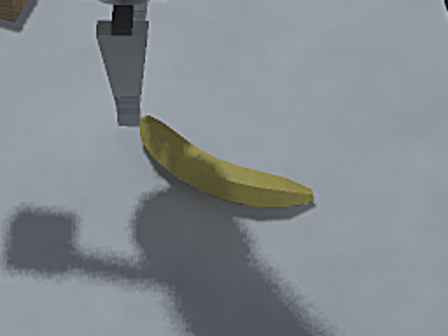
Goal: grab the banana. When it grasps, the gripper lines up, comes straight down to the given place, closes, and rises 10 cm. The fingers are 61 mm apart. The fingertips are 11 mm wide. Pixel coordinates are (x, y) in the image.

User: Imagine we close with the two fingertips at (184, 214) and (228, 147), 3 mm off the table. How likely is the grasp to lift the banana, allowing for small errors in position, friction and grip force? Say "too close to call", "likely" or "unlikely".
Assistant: likely
